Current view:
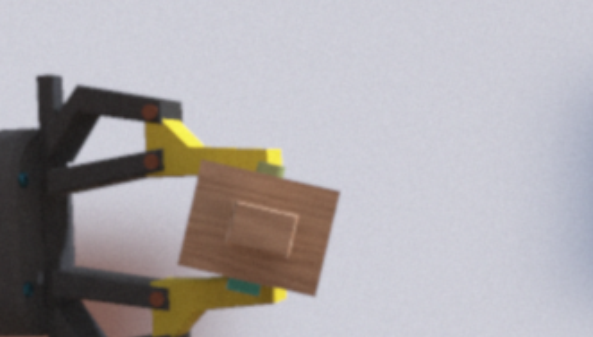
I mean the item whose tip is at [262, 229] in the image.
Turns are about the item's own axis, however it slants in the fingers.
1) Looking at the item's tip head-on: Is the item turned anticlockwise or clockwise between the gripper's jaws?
clockwise
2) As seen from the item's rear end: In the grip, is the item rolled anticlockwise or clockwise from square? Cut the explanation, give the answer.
anticlockwise
